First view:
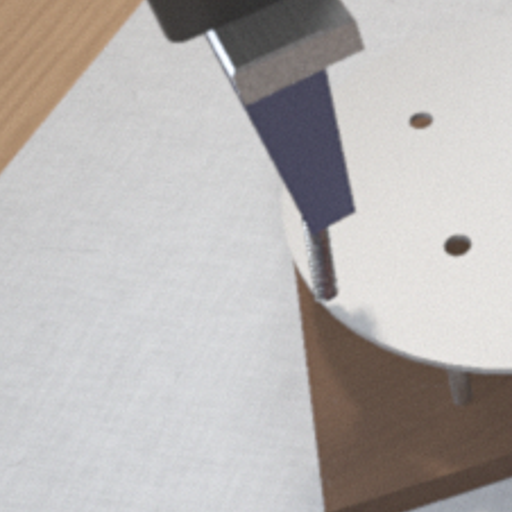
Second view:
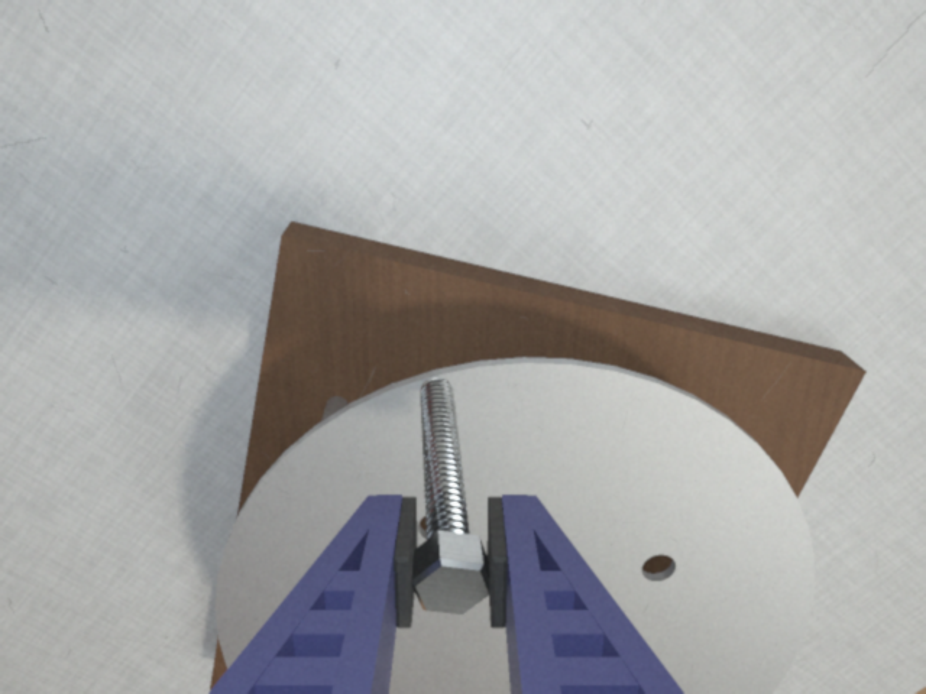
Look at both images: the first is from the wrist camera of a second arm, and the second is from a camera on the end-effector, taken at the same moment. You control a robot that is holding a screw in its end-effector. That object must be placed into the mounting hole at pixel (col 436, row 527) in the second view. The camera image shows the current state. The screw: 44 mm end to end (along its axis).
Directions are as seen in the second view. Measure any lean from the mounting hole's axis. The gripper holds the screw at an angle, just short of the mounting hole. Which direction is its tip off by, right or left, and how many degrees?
Left, 3 degrees
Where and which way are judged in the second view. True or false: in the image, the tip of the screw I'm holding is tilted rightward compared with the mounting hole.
False
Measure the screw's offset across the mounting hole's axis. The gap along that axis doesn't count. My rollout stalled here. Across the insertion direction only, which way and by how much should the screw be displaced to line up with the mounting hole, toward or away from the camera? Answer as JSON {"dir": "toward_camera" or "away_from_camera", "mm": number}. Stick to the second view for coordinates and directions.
{"dir": "away_from_camera", "mm": 34}
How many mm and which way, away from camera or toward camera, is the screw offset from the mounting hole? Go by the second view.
34 mm toward the camera.
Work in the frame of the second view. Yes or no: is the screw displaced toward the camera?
Yes
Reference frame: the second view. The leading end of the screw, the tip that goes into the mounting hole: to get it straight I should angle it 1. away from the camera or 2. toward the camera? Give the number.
1
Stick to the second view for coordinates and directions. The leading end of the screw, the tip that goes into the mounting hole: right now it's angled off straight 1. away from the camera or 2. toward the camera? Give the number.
2
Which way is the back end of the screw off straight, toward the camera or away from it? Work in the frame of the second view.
Away from the camera, by 6°.
